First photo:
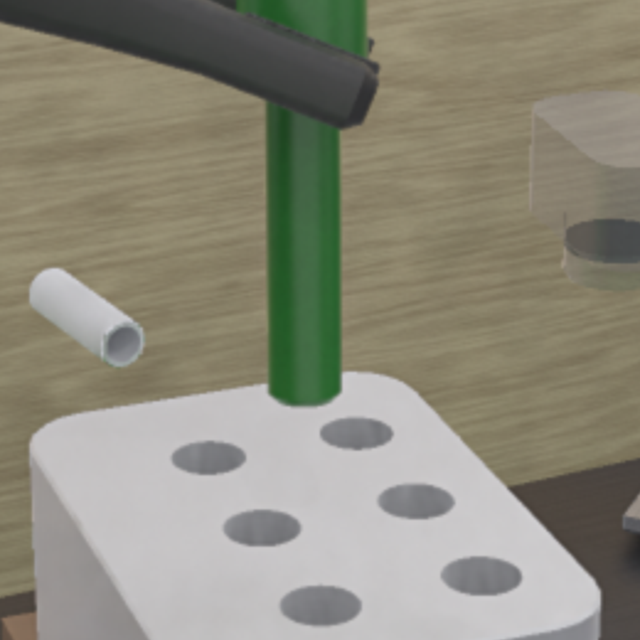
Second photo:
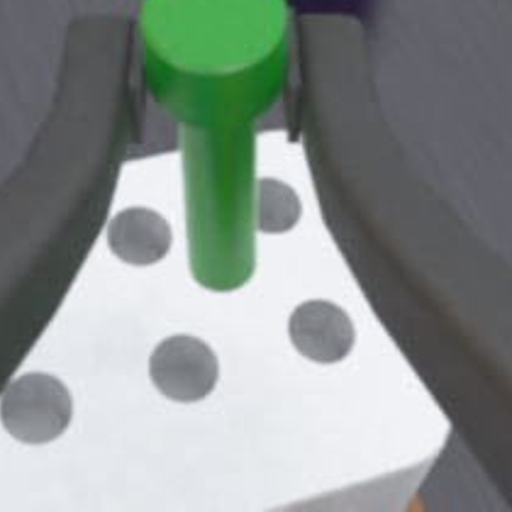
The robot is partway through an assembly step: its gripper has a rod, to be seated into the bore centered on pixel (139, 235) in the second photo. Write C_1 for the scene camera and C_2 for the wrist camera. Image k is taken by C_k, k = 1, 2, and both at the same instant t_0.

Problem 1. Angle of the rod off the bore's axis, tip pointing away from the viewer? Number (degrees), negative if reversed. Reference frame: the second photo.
2
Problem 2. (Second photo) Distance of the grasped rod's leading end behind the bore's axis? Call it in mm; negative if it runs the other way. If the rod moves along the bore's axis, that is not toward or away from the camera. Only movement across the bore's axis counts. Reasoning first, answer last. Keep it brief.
The second photo: tip at (222,264), bore at (139,235)
The first photo: tip at (304,399), bore at (416,501)
Let g be the gap along the axis, d the offset away from the second photo's camera, and s the offset to the right in the second photo
s ≈ 11.4 mm
In the second photo it looks -1.2 mm out along the axis: 0.51 g + 0.86 d - 0.05 s = -1.2
In the first photo it looks 11.3 mm out along the axis: 0.89 g - 0.07 d - 0.46 s = 11.3
Solving: g = 17.7 mm, d = -11.2 mm
Answer: -11.2
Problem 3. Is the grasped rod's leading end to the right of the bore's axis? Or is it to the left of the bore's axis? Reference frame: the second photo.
right
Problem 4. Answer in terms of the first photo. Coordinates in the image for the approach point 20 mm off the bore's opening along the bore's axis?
(418,348)
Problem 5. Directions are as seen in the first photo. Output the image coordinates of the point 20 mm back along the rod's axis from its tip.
(303,228)
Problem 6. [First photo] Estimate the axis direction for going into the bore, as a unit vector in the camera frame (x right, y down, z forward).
[0.01, 0.91, 0.41]
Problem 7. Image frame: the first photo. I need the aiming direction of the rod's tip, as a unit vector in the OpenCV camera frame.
[0.01, 0.97, 0.25]
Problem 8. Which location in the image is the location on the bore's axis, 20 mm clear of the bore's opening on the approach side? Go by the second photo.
(157,154)
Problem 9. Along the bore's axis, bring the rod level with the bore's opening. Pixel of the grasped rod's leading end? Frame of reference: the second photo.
(201,332)
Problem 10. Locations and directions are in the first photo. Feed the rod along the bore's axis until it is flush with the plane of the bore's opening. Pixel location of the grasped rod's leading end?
(304,536)
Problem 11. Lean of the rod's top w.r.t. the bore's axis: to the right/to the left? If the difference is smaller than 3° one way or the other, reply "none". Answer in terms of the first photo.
none
